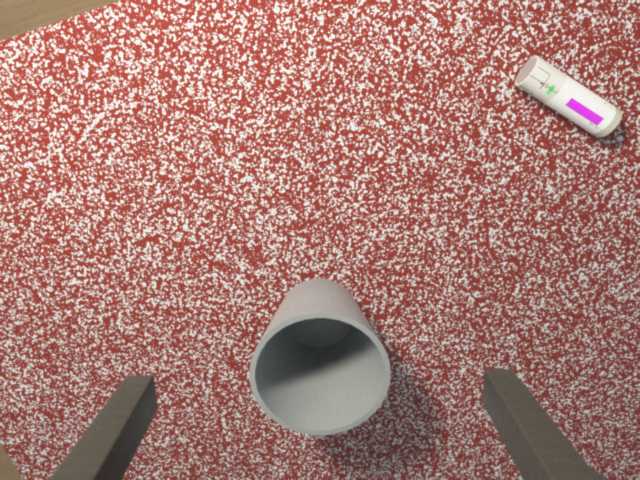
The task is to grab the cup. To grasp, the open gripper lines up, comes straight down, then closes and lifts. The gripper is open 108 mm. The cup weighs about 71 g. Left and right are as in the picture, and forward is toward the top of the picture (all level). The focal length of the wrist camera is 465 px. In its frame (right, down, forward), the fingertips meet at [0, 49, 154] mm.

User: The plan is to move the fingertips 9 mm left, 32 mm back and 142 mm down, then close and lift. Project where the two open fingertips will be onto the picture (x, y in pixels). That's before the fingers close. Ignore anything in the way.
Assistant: [219, 300] and [387, 297]

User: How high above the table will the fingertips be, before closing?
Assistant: 61 mm

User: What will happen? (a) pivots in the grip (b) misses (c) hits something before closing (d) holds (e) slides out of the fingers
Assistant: e

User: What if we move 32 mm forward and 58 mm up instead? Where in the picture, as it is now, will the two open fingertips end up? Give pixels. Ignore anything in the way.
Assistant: [39, 434] and [604, 424]

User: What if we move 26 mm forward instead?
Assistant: [147, 320] and [491, 314]
